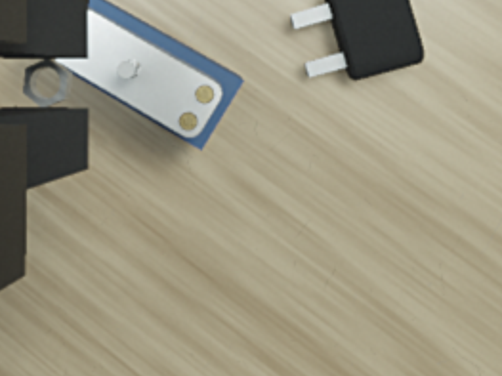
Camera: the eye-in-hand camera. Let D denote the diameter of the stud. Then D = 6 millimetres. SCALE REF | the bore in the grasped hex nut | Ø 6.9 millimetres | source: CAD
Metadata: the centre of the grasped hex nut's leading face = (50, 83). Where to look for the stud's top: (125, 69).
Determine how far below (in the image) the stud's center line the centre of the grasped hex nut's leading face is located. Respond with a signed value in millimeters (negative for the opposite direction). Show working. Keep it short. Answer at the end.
Leading end at (50, 83), stud at (125, 69)
Gap along the axis ≈ 74.6 mm
Pushed straight on, it lands at (105, 73)
Its miss has a component of 3.9 px toward the bottom of the picture
Scale that way ≈ 3.08 px/mm
Offset = 3.9 / 3.08 = 1.3 mm
Answer: +1.3

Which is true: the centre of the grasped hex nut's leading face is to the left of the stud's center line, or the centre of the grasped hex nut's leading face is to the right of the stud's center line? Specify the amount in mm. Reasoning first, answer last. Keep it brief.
Leading end at (50, 83), stud at (125, 69)
Gap along the axis ≈ 74.6 mm
Pushed straight on, it lands at (105, 73)
Its miss has a component of 20.2 px to the left
Scale that way ≈ 3.06 px/mm
Offset = 20.2 / 3.06 = 6.6 mm
Answer: left, 6.6 mm

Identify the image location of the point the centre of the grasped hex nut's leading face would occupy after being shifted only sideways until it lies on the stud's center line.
(79, 77)
